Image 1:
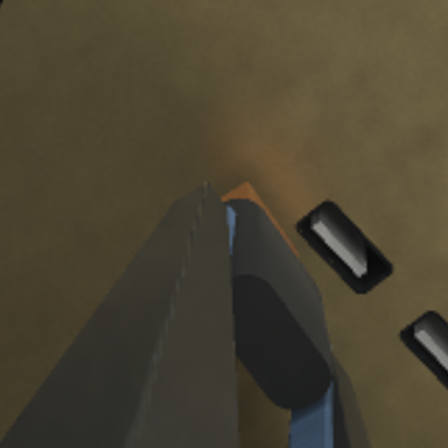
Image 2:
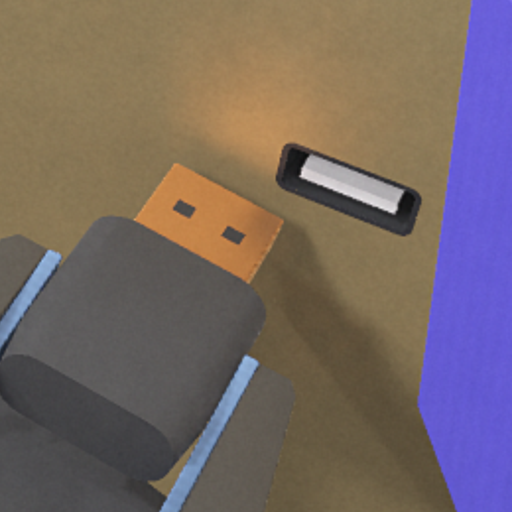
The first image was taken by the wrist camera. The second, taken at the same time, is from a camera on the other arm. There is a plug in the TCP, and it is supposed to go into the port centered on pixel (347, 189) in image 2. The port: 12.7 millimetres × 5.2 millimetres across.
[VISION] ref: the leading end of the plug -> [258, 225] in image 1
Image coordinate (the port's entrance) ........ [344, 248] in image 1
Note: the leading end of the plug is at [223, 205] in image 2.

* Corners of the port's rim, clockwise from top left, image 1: [298, 226], [328, 202], [391, 269], [360, 292]
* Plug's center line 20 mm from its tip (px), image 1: [265, 291]
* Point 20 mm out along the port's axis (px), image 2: [271, 329]
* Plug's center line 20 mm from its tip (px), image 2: [142, 327]
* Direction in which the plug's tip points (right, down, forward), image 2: [0.47, -0.51, 0.72]
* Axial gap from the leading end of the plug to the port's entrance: 3.0 mm
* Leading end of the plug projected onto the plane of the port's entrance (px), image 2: [234, 186]
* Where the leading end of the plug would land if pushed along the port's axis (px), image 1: [259, 215]
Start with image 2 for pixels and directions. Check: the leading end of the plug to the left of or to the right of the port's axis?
Left
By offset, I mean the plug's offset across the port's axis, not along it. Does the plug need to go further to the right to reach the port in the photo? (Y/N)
Y
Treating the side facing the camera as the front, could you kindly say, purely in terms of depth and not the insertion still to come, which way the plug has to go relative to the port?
Toward the front
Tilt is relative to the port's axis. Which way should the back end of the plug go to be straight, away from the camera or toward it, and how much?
Away from the camera, 6 degrees.
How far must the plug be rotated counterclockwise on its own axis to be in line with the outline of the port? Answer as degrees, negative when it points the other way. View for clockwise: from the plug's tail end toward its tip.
+8
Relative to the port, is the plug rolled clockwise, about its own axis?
Yes
